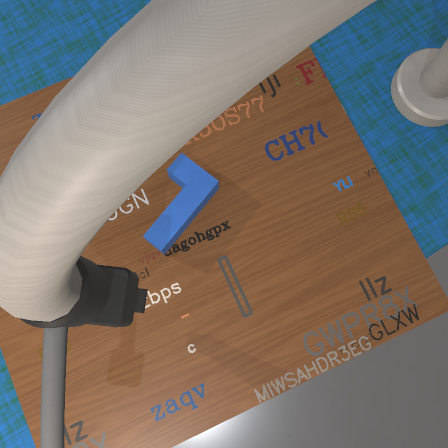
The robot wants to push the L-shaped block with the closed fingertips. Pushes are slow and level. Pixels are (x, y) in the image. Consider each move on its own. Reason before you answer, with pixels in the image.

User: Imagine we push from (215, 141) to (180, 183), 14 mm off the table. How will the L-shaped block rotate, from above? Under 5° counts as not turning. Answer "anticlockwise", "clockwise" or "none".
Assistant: Center of mass: (182, 202)
Looking along the push, its line passes 16 mm right of the center of mass.
Pushing on the right turns it counterclockwise.
Answer: anticlockwise

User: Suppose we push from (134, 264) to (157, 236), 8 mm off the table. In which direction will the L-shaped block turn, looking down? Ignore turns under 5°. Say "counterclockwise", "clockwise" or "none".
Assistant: Center of mass: (182, 202)
Looking along the push, its line passes 1 mm right of the center of mass.
That leaves almost no lever to turn it.
Answer: none
